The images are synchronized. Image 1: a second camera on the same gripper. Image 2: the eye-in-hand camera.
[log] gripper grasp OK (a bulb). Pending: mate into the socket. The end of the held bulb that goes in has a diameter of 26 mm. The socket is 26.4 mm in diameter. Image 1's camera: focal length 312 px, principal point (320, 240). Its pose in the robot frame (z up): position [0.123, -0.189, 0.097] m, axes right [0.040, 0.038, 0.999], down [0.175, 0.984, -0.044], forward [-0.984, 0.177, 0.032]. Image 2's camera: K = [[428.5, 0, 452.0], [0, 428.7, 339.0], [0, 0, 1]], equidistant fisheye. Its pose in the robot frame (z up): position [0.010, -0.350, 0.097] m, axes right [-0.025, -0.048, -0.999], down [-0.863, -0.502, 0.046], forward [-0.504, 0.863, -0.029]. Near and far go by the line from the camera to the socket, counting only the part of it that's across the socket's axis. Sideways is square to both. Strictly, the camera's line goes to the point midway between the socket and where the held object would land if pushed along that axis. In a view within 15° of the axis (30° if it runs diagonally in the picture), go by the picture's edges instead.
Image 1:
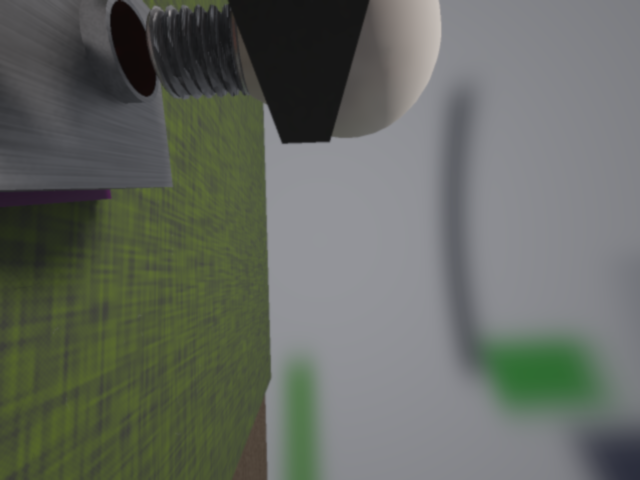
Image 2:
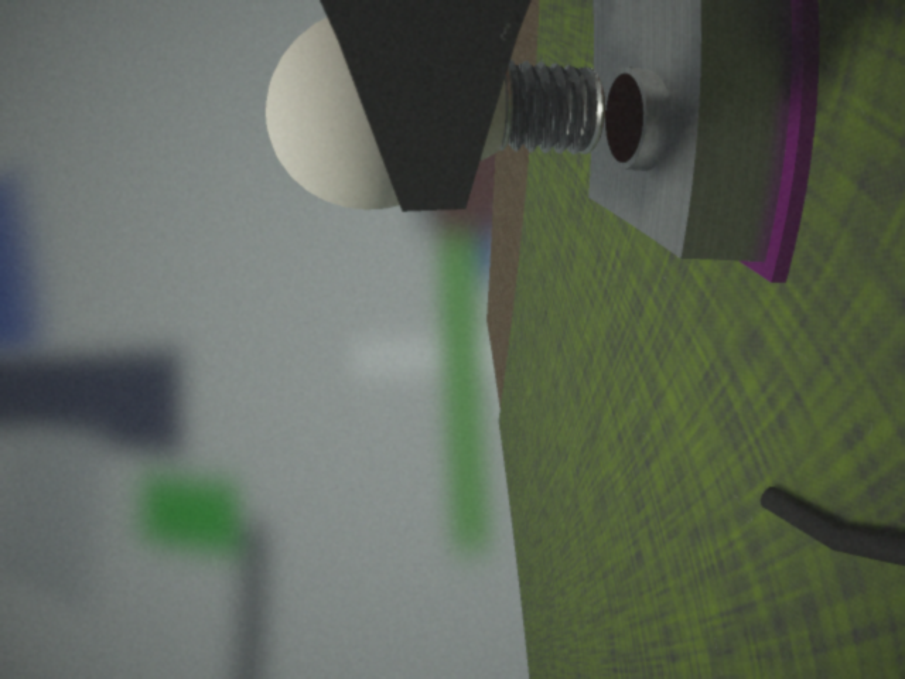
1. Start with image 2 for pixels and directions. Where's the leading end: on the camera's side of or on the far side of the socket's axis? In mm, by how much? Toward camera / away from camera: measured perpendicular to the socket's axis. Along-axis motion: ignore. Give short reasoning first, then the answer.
Image 2: leading end at (588, 111), socket at (622, 117)
Image 1: leading end at (165, 56), socket at (136, 51)
Let g be the gap along the axis, d the offset away from image 2's camera, and s the offset downward in image 2
s ≈ -0.9 mm
In image 2 it looks 9.5 mm out along the axis: 0.91 g + 0.41 d = 9.5
In image 1 it looks 1.4 mm across the axis (down is positive): 0.93 d + 0.38 s = 1.4
Solving: g = 9.6 mm, d = 1.9 mm
Answer: Far side, 1.9 mm
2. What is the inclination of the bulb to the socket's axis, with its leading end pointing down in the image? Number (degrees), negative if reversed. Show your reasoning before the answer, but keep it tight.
Leading end at (588, 111)
50 mm back along its center line: (406, 105)
If it were straight, that would be at (406, 108)
The difference has a component of 3.1 px up in the image
At about 3.62 px/mm, that's 3.1 / 3.62 = 0.9 mm
Its back end leans asin(0.9 / 50) = 1° that way, so its leading end points down in the image
Answer: 1
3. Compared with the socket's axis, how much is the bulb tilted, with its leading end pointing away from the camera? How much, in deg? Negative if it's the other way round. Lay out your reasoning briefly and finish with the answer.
If it were straight, the bulb would be seen about 70° from end-on
It's seen about 69° from end-on
Its back end leans 70 - 69 = 1° towards the camera, so its leading end points away from the camera
Answer: 1
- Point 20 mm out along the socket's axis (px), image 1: (199, 50)
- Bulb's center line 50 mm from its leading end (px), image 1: (321, 48)
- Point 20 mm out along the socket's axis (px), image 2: (555, 112)
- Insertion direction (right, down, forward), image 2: [1.00, -0.05, 0.03]
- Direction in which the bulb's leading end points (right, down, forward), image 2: [1.00, -0.04, 0.05]
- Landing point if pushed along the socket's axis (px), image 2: (620, 114)
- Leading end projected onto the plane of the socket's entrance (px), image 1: (135, 56)
